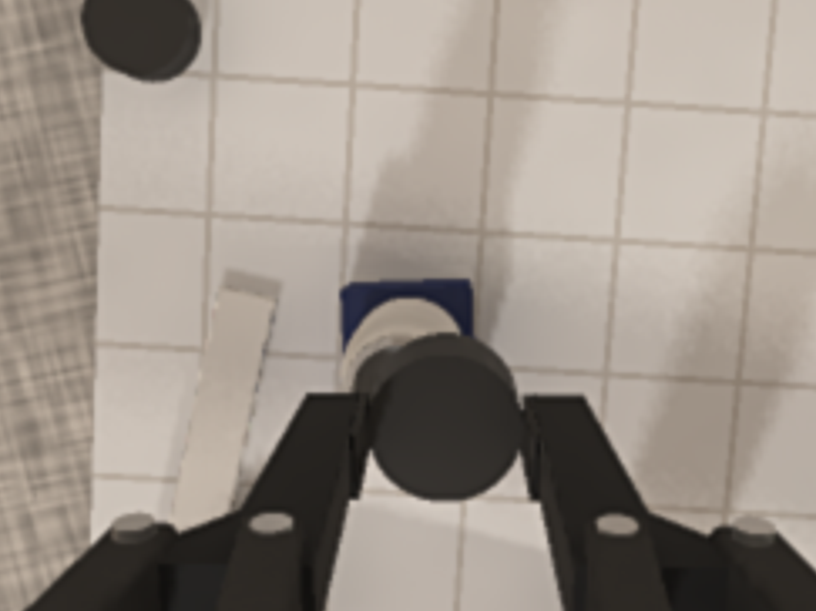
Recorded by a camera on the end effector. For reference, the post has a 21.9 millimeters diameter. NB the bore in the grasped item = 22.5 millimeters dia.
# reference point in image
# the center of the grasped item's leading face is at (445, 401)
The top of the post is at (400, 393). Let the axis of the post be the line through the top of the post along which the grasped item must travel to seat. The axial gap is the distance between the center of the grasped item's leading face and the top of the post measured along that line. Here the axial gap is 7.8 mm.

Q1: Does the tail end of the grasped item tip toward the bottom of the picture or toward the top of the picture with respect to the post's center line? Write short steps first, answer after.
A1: Leading end at (445, 401)
10 mm back along its center line: (445, 421)
If it were straight, that would be at (445, 413)
The difference has a component of 8.2 px toward the bottom of the picture
At about 5.95 px/mm, that's 8.2 / 5.95 = 1.4 mm
Its tail end leans asin(1.4 / 10) = 8° that way, so its leading end points toward the top of the picture
=> Down
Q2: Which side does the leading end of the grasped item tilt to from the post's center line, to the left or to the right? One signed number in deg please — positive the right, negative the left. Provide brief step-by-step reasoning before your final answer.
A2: Leading end at (445, 401)
10 mm back along its center line: (445, 421)
If it were straight, that would be at (445, 413)
The difference has a component of 0.6 px to the left
At about 6.05 px/mm, that's 0.6 / 6.05 = 0.1 mm
Its tail end leans asin(0.1 / 10) = 1° that way, so its leading end points to the right
=> 1
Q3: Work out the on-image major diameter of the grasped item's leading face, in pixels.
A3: 144 px
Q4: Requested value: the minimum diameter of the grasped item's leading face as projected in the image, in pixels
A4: 136 px
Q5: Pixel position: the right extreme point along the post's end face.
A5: (457, 393)
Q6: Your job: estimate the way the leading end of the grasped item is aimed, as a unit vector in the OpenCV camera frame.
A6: [-0.01, -0.24, 0.97]
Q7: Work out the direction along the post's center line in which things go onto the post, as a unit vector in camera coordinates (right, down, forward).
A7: [-0.02, -0.11, 0.99]
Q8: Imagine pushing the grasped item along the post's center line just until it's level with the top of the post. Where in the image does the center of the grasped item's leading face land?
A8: (445, 393)
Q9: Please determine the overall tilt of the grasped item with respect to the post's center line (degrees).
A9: 8°
